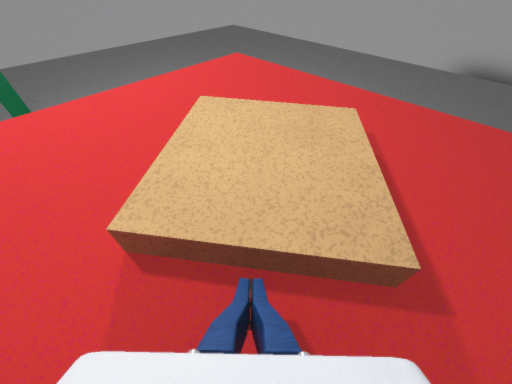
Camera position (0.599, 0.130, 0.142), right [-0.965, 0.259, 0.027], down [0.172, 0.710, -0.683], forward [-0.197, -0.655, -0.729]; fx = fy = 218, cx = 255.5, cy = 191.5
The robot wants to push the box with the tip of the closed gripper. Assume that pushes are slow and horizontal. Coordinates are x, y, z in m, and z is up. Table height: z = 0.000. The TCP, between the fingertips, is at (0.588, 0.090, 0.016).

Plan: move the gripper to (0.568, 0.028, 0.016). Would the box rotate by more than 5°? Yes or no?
No

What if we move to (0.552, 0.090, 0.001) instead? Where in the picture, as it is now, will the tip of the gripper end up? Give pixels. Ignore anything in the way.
(305, 286)
